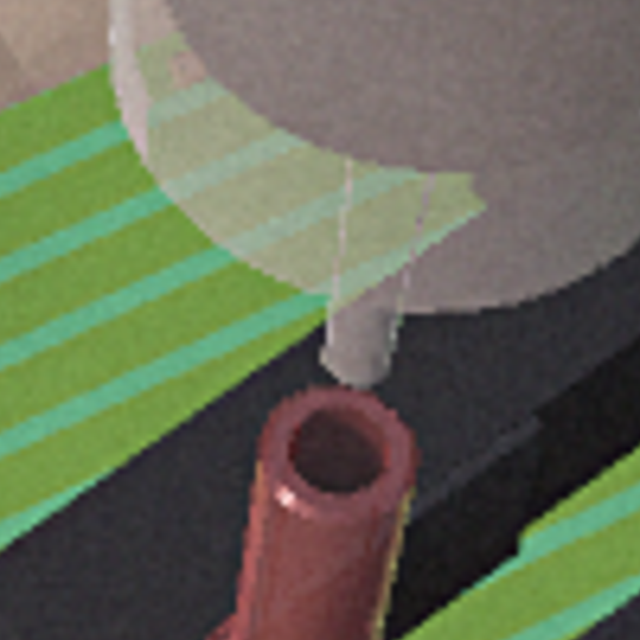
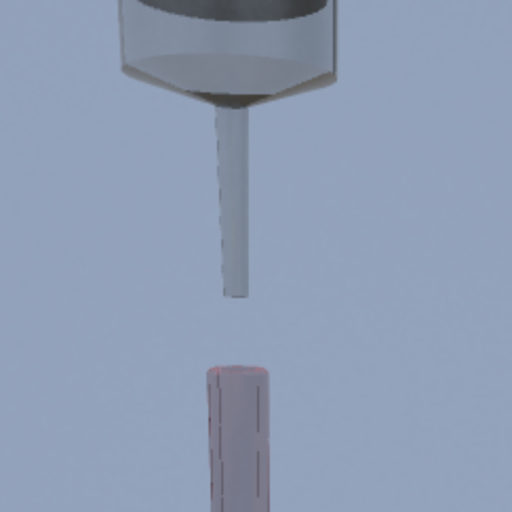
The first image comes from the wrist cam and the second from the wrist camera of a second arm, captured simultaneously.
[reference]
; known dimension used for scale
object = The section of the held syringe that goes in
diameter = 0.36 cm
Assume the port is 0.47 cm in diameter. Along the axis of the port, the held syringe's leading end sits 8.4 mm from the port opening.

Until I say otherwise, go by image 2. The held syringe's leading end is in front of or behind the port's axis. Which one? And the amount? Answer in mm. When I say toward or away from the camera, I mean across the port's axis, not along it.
0.0 mm
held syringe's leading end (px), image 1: (356, 358)
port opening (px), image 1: (339, 450)
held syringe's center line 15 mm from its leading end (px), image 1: (391, 172)
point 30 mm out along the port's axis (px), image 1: (408, 79)
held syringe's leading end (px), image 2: (236, 296)
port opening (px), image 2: (237, 368)
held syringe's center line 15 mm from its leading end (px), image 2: (232, 159)
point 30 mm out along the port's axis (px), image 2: (231, 95)
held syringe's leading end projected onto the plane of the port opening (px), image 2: (237, 368)
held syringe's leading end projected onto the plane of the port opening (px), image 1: (339, 450)
